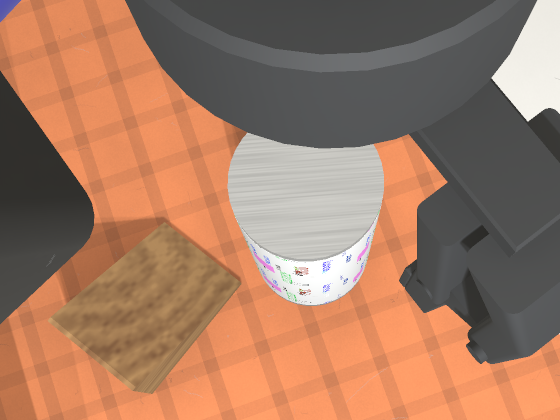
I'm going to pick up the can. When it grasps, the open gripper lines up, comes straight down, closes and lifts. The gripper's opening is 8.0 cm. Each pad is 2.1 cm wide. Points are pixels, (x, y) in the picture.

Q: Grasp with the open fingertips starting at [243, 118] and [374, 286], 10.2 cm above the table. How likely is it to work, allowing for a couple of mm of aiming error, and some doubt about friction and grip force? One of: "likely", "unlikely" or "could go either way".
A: likely
